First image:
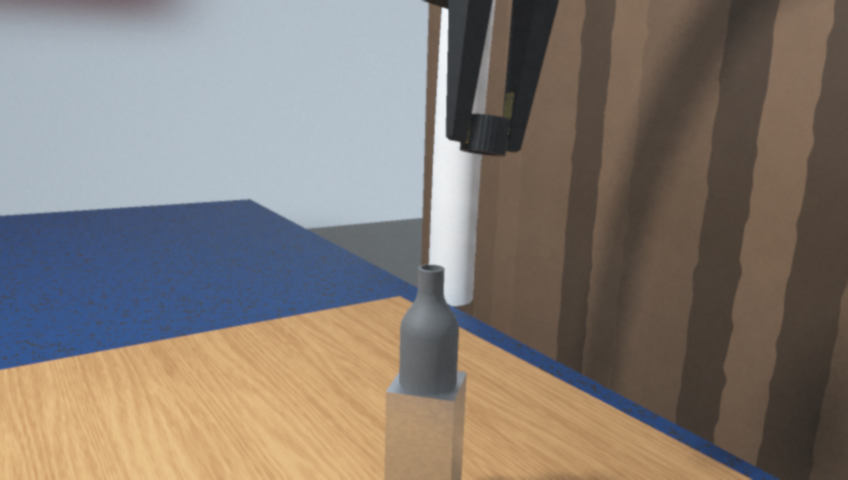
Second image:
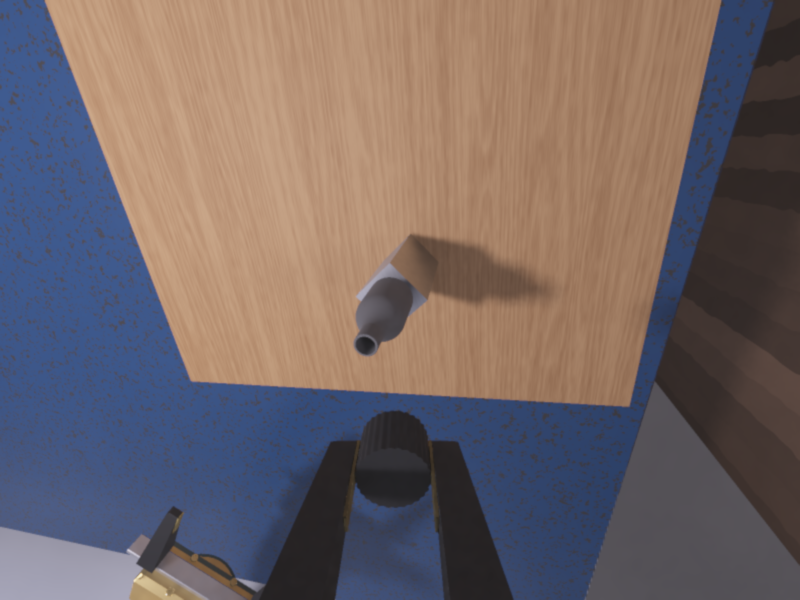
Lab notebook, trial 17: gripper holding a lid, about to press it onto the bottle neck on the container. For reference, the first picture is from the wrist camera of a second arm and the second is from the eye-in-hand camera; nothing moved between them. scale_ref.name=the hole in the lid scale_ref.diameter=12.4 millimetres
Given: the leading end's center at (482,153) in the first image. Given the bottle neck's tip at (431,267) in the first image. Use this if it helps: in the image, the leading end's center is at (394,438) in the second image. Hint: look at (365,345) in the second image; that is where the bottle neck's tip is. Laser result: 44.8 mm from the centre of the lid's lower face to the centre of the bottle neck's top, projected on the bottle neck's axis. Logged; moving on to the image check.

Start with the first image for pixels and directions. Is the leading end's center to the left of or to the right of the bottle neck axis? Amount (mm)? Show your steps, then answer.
Leading end at (482,153), bottle neck at (431,267)
Gap along the axis ≈ 44.8 mm
Pushed straight on, it lands at (476,262)
Its miss has a component of 44.9 px to the right
Scale that way ≈ 2.48 px/mm
Offset = 44.9 / 2.48 = 18.1 mm
Final answer: right, 18.1 mm

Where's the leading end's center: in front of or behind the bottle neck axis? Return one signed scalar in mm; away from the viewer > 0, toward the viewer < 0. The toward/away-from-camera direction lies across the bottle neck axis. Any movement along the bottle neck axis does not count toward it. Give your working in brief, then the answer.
The first image: leading end at (482,153), bottle neck at (431,267)
The second image: leading end at (394,438), bottle neck at (365,345)
Let g be the gap along the axis, d the offset away from the first image's camera, and s the offset to the right in the first image
s ≈ 18.1 mm
In the first image it looks 46.0 mm out along the axis: 0.96 g + 0.27 d - 0.01 s = 46.0
In the second image it looks 18.6 mm out along the axis: 0.58 g - 0.81 d + 0.1 s = 18.6
Solving: g = 44.9 mm, d = 11.4 mm
Final answer: 11.4

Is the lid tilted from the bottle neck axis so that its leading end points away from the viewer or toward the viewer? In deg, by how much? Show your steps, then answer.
If it were straight, the lid would be seen about 84° from end-on
It's seen about 95° from end-on
Its rear end leans 95 - 84 = 11° away from the viewer, so its leading end points toward the viewer
Final answer: toward, 11°

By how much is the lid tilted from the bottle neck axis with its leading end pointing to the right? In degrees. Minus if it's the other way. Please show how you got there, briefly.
Leading end at (482,153)
10 mm back along its center line: (485,127)
If it were straight, that would be at (483,127)
The difference has a component of 2.3 px to the right
At about 2.55 px/mm, that's 2.3 / 2.55 = 0.9 mm
Its rear end leans asin(0.9 / 10) = 5° that way, so its leading end points to the left
Final answer: -5
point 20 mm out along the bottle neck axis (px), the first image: (433,218)
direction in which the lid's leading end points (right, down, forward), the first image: [-0.13, 0.99, 0.06]
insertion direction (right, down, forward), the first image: [-0.03, 0.97, 0.23]
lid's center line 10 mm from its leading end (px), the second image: (393,466)
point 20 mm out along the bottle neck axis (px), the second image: (349,375)
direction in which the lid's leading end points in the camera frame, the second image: [0.02, -0.32, 0.95]
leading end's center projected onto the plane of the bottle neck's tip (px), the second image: (417,352)
